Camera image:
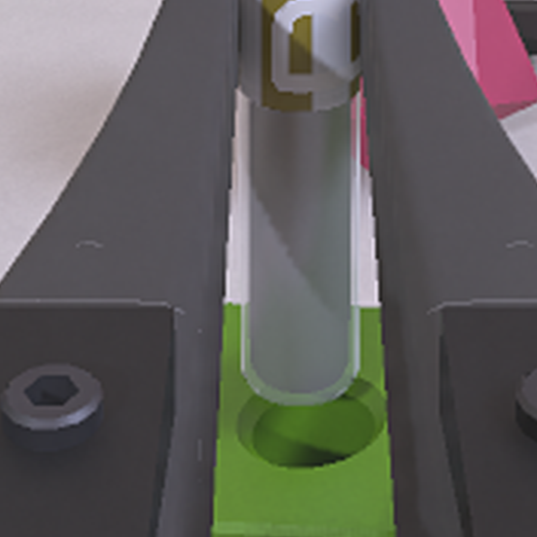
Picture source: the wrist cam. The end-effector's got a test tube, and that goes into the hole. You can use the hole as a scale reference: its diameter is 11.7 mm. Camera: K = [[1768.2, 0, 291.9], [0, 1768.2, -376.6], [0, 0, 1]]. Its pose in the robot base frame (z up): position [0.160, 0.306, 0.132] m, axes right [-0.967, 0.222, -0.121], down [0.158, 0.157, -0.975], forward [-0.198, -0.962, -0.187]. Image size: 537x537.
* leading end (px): (299, 373)
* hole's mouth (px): (311, 417)
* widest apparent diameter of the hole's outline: 124 px
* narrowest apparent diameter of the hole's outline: 77 px
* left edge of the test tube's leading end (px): (246, 375)
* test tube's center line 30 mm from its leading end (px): (299, 78)
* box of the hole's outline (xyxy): [250, 379, 373, 458]
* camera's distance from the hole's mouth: 18.2 cm
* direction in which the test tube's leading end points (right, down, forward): [0.00, 0.98, 0.20]
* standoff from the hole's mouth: 3.5 mm
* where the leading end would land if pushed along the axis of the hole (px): (303, 405)
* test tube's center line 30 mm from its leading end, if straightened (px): (260, 79)
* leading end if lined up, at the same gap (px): (307, 384)
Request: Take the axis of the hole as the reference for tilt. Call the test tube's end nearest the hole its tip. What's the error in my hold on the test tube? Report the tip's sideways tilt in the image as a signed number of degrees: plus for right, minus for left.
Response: -7°
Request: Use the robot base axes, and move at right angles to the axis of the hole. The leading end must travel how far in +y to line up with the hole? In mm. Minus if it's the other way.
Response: +2.0
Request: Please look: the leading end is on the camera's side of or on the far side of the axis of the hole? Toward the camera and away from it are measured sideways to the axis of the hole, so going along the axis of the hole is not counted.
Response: far side
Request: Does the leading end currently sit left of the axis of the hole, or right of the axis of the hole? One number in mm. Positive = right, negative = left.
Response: -0.6
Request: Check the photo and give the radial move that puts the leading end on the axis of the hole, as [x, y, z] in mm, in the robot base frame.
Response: [-0.3, 2.0, 0.0]
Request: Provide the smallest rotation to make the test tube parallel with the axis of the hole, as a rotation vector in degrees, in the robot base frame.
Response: [2, 7, 0]
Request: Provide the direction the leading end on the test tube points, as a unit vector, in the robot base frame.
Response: [0.12, -0.04, -0.99]
